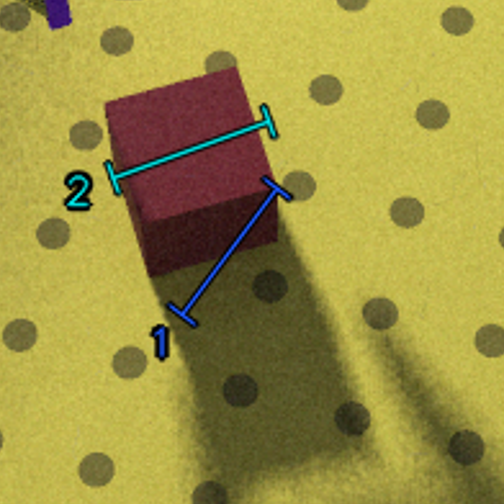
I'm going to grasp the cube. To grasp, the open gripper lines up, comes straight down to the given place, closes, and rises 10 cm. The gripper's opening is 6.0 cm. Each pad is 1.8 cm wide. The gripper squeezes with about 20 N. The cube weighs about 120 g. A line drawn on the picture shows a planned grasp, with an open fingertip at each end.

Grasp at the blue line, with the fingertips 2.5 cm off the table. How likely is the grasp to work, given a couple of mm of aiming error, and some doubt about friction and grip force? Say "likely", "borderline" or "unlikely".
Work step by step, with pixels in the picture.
Open fingertips: [182, 314] and [277, 188]
Way in: a finger hits the cube at [260, 137].
Answer: unlikely
